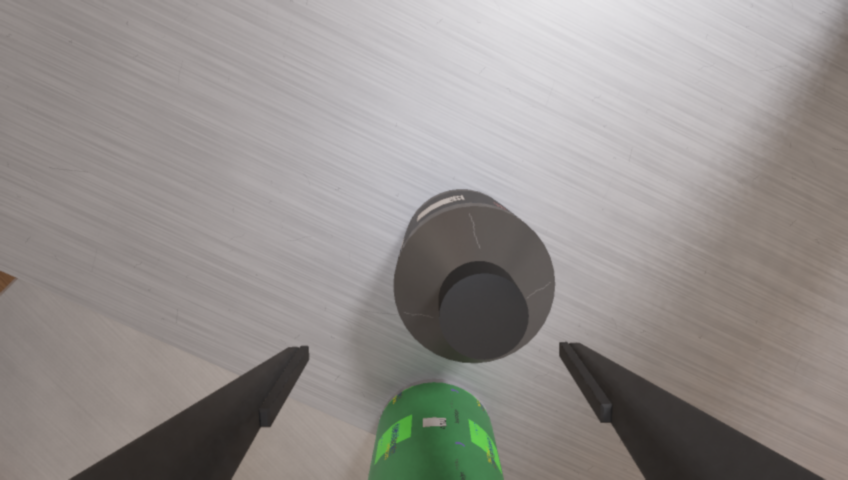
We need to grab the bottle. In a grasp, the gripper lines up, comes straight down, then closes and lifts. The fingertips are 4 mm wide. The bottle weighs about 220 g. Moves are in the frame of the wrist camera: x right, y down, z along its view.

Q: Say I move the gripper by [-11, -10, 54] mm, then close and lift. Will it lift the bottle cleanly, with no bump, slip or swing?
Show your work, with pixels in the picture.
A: Open fingertips: [309, 294] and [489, 291]
Their height above the table: 103 mm
Way in: a finger hits the bottle at [500, 307].
Answer: No.
